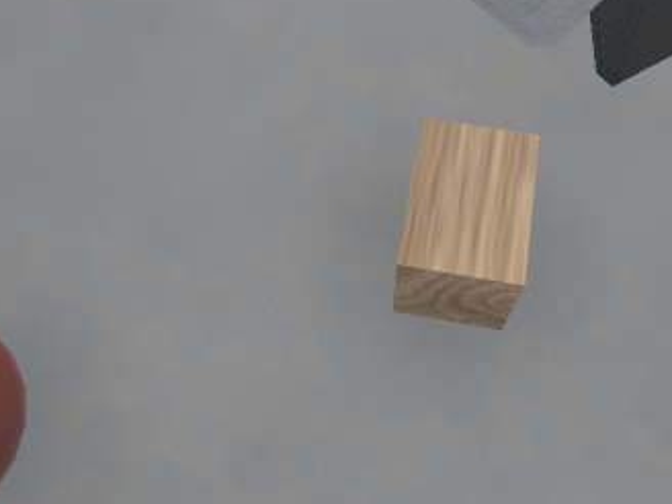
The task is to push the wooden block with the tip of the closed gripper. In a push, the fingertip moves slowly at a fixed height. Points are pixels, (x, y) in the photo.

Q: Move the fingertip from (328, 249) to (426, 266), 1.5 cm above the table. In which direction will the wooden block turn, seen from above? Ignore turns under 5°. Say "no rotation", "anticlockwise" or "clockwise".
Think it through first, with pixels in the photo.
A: In the photo, it goes mostly right.
The center of mass is at (463, 227). Projected to the push's height, it's at (461, 234).
The push's line passes below the center of mass.
Pushing right, below the center of mass, turns it counterclockwise.
Answer: anticlockwise
